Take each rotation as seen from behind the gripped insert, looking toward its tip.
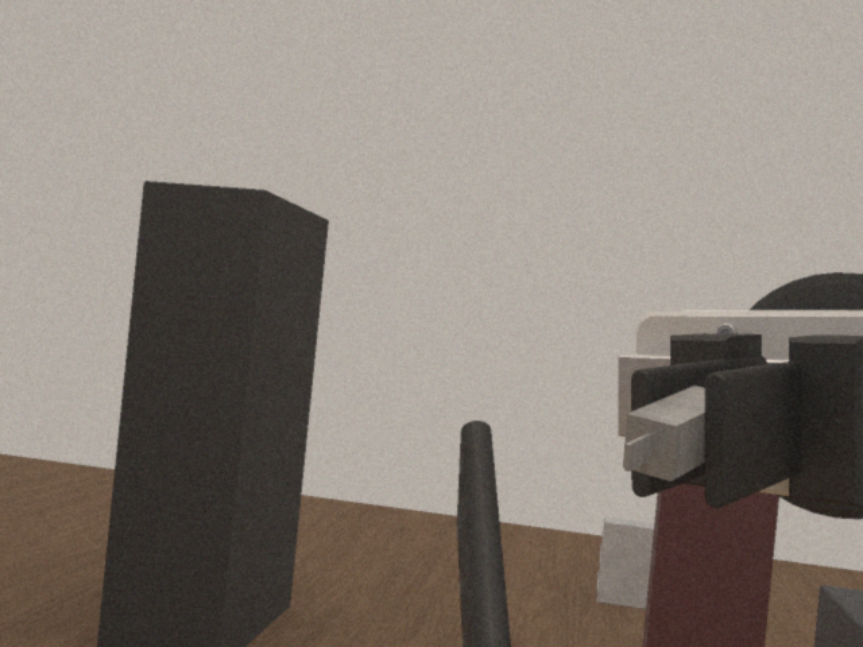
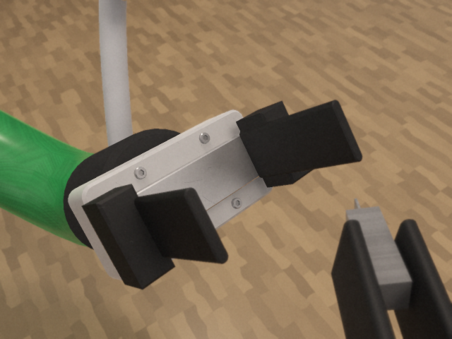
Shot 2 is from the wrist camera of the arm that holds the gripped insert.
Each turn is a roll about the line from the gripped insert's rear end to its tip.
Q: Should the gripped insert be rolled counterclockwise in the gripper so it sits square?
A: No

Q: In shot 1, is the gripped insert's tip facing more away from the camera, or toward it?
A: Toward
